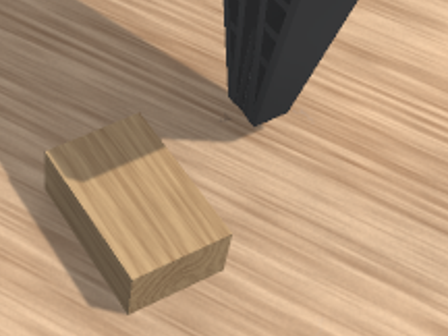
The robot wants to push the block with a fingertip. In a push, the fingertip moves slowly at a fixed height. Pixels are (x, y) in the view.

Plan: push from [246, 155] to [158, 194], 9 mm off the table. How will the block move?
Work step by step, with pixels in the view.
In the view, it goes mostly left.
The center of mass is at [134, 210]. Projected to the push's height, it's at [134, 204].
The push's line passes through the center of mass.
Pushing left, through the center of mass, slides it with almost no turn.
Answer: It slides along with almost no turn.
